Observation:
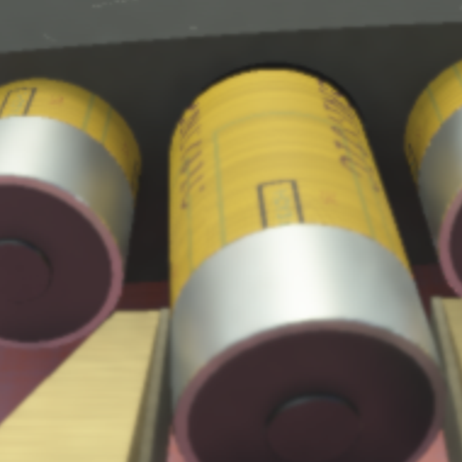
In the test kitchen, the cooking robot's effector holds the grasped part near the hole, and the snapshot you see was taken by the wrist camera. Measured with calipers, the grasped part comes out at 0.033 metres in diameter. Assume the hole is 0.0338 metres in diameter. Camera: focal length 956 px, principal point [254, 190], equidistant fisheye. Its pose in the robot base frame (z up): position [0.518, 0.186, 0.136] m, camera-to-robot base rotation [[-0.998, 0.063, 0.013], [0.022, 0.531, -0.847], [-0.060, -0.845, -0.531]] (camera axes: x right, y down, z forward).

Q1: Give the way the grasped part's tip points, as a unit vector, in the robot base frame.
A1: [0.05, -1.00, 0.02]

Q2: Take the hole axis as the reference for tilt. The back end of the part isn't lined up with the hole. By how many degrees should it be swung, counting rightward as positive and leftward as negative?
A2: -2.9°

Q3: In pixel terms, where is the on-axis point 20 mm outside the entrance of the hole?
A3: [277, 214]

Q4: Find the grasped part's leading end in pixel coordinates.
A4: [268, 156]

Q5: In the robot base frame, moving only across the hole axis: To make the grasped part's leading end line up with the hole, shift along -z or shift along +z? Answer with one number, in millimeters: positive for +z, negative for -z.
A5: -1.2

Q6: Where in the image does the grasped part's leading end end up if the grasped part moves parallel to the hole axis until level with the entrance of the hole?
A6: [267, 145]

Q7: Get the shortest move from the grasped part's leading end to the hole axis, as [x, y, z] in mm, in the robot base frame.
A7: [-0.9, 0.0, -1.2]

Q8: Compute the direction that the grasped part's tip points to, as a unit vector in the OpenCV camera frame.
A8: [-0.07, -0.55, 0.83]

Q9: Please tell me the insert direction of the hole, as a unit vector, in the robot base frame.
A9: [0.00, -1.00, 0.00]

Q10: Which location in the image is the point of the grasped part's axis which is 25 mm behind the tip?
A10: [282, 244]

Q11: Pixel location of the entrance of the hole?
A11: [272, 150]
